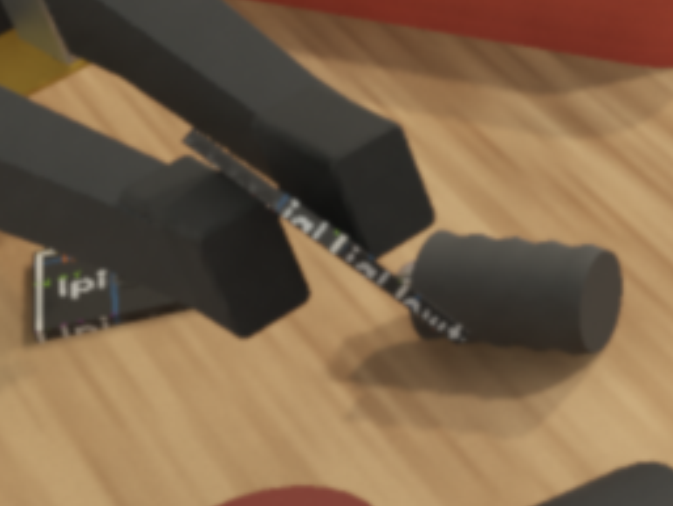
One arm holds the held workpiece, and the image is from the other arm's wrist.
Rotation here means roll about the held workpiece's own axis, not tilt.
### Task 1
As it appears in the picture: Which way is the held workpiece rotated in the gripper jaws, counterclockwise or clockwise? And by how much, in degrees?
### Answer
Counterclockwise, 26°
